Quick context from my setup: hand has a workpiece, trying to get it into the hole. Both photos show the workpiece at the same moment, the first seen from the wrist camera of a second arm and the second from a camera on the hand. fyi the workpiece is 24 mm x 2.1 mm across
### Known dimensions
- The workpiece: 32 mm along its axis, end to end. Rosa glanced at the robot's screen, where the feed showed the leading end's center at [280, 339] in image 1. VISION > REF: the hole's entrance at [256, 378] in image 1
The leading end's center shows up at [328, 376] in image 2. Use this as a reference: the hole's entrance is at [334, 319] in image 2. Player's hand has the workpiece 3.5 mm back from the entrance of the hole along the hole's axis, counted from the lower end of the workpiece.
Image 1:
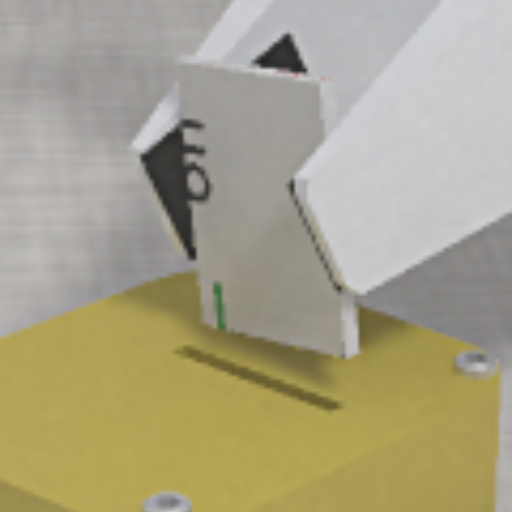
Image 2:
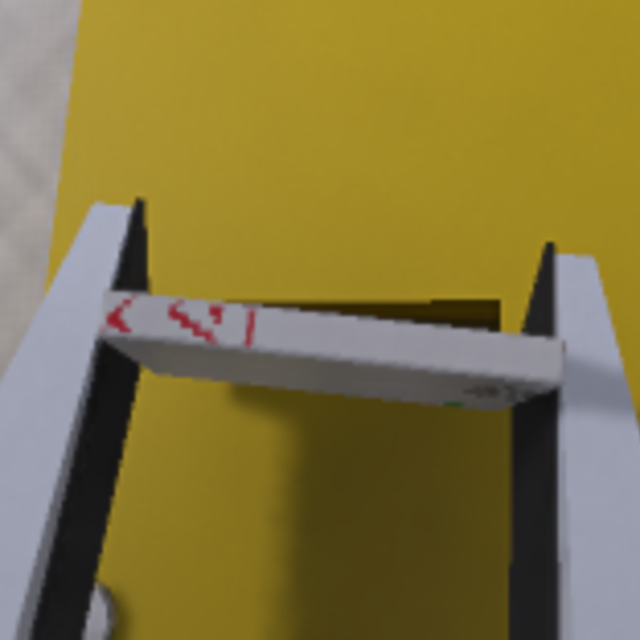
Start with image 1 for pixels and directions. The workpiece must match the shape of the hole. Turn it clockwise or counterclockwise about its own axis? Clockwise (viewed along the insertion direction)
counterclockwise

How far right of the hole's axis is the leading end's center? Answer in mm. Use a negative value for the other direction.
2.6

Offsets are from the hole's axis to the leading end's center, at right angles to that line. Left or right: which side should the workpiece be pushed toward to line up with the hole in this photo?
left

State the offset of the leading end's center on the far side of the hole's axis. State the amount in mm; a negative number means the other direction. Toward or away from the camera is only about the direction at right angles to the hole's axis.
3.0

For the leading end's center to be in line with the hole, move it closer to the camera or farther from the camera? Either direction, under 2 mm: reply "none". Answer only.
closer

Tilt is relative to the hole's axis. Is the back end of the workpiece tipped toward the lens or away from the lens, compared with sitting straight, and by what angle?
Away from the lens, 6°

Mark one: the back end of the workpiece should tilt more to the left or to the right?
right

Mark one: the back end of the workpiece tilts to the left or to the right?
left
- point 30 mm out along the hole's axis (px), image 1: [260, 130]
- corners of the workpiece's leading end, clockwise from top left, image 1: [203, 325], [217, 321], [359, 354], [346, 359]
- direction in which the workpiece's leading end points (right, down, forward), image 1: [0.04, 0.96, 0.28]
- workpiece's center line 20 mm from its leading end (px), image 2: [330, 354]
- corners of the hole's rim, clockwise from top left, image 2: [173, 301], [500, 300], [500, 338], [170, 338]
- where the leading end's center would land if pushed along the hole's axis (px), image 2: [334, 379]
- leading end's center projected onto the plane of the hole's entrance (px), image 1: [279, 367]
